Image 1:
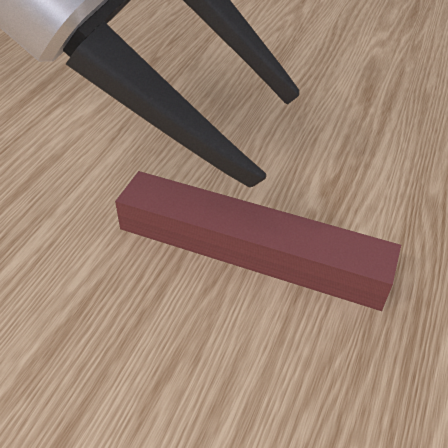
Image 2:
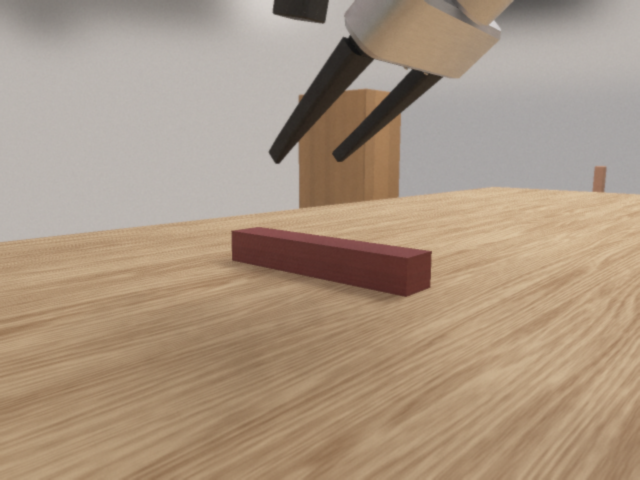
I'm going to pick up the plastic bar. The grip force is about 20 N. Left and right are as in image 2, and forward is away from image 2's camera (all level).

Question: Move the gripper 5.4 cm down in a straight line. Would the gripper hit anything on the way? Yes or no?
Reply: No
